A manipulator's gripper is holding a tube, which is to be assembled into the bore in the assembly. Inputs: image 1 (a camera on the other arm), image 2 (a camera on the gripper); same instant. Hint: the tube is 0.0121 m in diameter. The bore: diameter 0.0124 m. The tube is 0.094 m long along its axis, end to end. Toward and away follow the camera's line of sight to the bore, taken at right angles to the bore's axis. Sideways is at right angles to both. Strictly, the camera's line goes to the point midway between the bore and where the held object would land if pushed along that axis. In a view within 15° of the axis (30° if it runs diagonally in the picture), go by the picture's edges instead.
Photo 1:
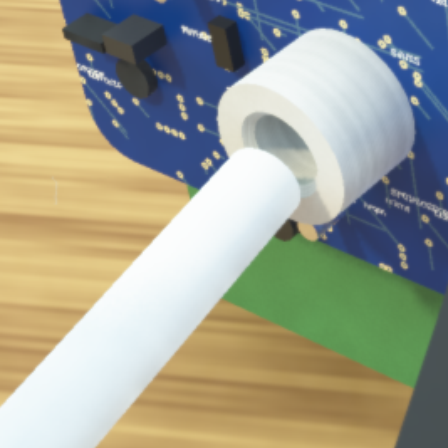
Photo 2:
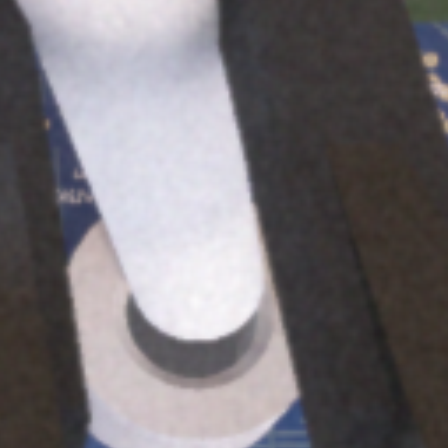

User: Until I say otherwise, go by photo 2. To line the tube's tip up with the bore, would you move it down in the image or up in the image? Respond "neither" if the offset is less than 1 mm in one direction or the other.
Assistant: Down
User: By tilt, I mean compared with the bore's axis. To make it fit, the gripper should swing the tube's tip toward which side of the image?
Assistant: Left
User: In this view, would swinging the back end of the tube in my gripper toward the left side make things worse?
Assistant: Yes
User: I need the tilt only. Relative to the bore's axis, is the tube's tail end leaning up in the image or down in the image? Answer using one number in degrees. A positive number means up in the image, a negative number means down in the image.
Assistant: 1
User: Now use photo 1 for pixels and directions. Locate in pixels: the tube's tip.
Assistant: (264, 181)
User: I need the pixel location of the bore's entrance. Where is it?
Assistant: (279, 155)
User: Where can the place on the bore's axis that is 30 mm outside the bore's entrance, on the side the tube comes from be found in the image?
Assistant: (129, 272)
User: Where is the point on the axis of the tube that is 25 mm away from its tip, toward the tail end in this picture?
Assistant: (167, 292)
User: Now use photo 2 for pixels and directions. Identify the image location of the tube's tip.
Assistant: (197, 277)
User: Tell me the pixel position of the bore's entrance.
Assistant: (193, 311)
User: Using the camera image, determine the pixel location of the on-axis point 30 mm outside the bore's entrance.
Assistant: (239, 232)
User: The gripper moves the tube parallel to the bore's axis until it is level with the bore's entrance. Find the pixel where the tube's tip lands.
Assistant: (191, 286)
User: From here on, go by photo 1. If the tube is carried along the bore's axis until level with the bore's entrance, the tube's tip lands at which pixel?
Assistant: (281, 168)
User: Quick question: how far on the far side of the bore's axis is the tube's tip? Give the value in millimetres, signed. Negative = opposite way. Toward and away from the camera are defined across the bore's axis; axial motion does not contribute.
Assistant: 1.7
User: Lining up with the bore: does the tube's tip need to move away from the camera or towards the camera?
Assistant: Towards
